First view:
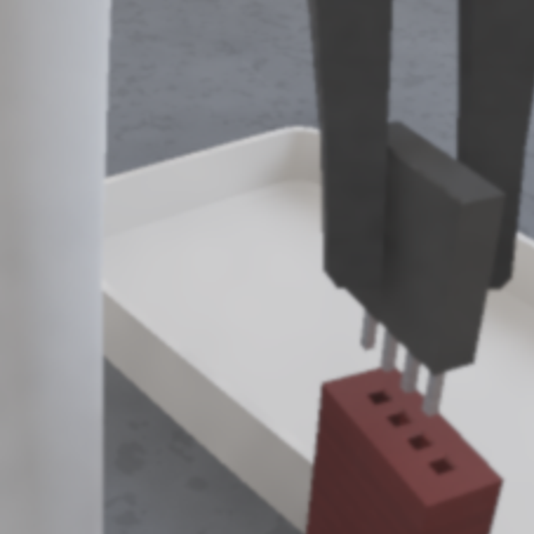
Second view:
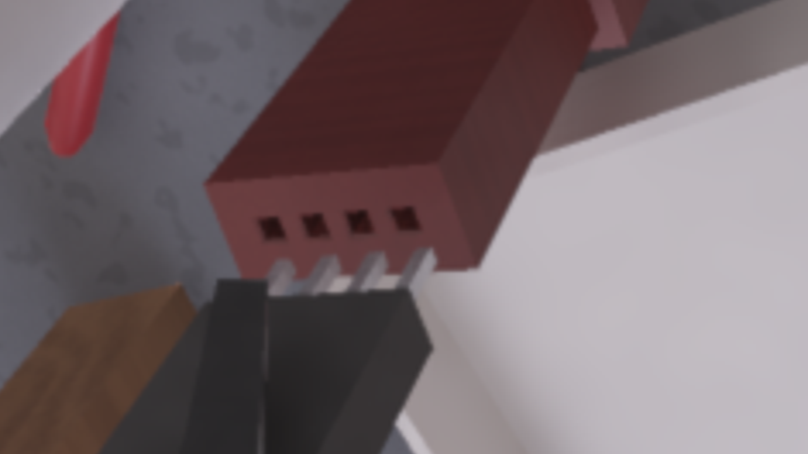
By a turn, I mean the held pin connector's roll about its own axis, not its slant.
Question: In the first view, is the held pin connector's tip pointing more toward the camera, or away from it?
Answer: away

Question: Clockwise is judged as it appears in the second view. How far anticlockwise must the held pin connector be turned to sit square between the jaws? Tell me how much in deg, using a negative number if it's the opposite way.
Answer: -23

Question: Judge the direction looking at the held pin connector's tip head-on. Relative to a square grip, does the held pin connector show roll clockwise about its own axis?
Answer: yes
